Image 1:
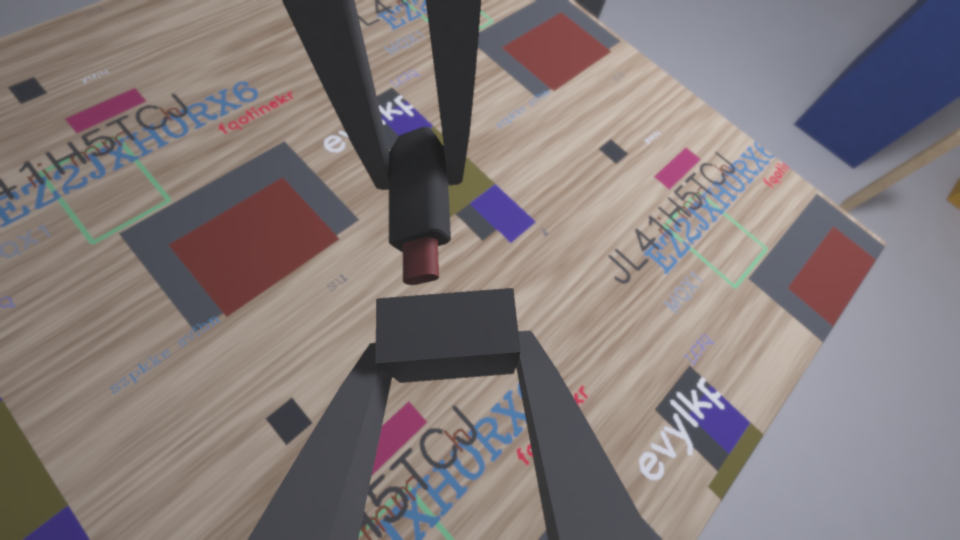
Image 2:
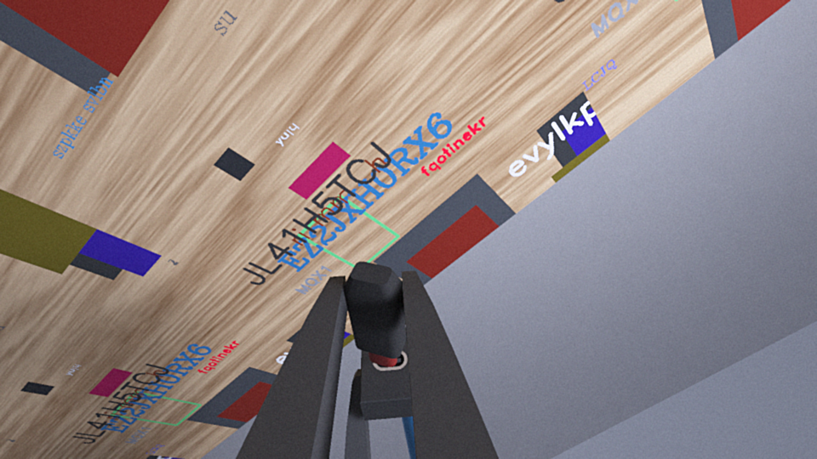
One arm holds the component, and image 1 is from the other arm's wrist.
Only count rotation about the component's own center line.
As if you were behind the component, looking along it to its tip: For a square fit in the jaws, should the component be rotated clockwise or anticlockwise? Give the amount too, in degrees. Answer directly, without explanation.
Anticlockwise, 21.7°
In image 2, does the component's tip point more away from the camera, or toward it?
Away
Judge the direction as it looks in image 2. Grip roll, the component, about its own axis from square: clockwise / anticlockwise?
Clockwise
